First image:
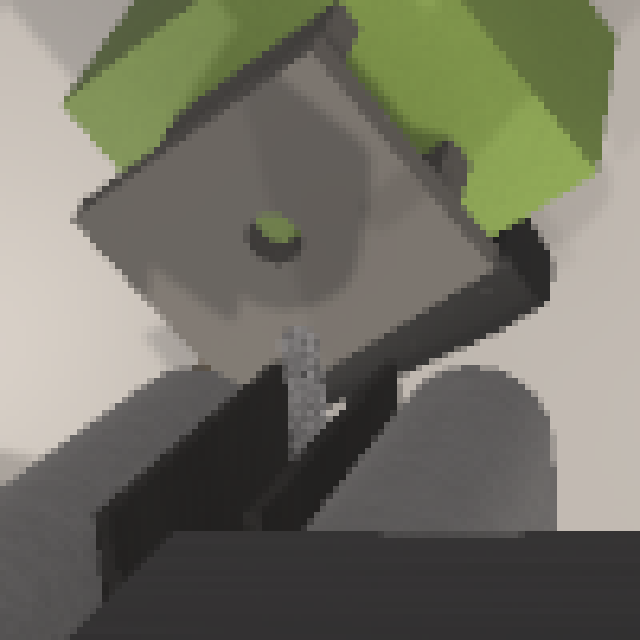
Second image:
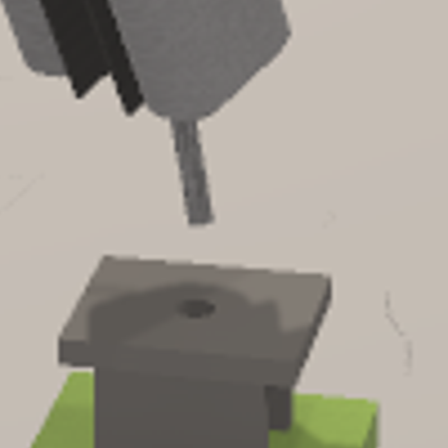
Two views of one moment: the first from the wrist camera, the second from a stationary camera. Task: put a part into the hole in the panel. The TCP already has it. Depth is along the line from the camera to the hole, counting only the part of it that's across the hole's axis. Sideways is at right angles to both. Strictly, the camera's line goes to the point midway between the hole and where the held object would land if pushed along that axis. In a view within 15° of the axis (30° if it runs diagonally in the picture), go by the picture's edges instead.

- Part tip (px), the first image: [298, 342]
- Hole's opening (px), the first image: [274, 239]
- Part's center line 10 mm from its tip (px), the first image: [308, 422]
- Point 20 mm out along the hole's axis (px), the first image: [211, 392]
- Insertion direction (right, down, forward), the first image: [-0.01, -0.53, 0.85]
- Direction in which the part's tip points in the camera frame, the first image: [-0.28, -0.52, 0.81]
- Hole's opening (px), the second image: [194, 308]
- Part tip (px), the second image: [201, 223]
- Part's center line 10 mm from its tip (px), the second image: [185, 134]
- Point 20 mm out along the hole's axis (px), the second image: [196, 140]
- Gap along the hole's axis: 8.0 mm
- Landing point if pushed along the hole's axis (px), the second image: [200, 289]
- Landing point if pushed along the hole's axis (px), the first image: [319, 283]
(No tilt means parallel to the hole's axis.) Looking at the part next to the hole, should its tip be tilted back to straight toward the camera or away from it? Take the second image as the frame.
Its tip should be tilted back away from the camera.
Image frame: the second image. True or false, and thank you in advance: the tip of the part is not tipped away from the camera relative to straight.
True
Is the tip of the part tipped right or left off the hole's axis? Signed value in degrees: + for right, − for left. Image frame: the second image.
10.2
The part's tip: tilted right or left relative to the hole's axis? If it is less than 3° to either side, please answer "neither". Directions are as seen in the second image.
Right
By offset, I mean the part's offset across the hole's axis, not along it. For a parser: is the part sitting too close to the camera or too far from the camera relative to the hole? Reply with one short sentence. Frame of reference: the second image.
It is too far from the camera.
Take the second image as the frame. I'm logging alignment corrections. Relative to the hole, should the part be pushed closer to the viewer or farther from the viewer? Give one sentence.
It should be pushed closer to the viewer.
